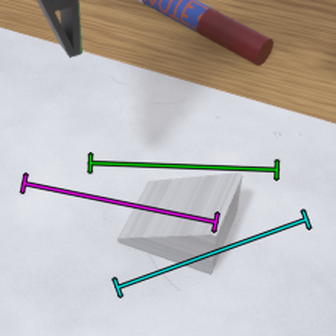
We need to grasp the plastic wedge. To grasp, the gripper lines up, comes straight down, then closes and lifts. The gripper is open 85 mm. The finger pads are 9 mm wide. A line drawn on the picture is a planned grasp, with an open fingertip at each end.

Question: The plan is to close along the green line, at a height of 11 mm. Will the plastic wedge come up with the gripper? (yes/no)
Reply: no
